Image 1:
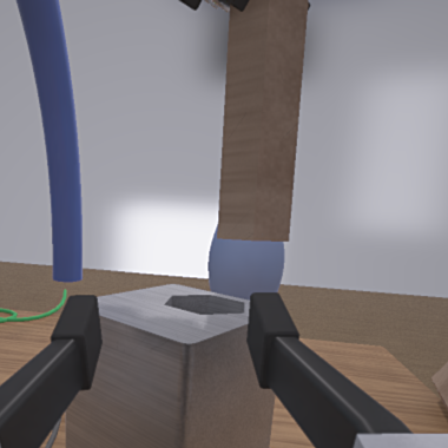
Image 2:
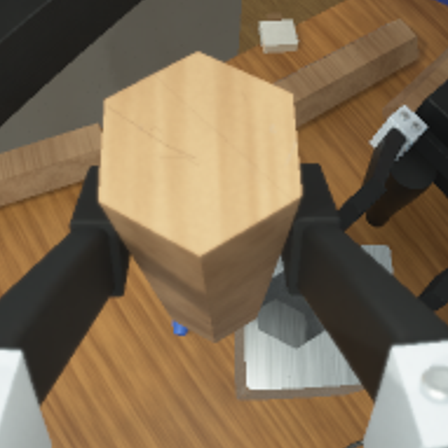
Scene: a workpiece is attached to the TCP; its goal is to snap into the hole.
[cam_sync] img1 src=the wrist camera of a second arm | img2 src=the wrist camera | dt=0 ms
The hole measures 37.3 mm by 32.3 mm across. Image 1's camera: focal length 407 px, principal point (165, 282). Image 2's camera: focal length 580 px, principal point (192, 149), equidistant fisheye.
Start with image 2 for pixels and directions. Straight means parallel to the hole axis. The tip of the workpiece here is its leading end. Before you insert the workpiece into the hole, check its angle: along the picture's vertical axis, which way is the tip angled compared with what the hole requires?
Up
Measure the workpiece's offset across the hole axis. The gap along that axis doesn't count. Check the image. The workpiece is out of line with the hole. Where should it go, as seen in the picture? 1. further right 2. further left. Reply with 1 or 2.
1
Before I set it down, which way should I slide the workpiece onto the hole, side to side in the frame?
Right
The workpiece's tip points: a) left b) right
b
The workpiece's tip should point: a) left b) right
a
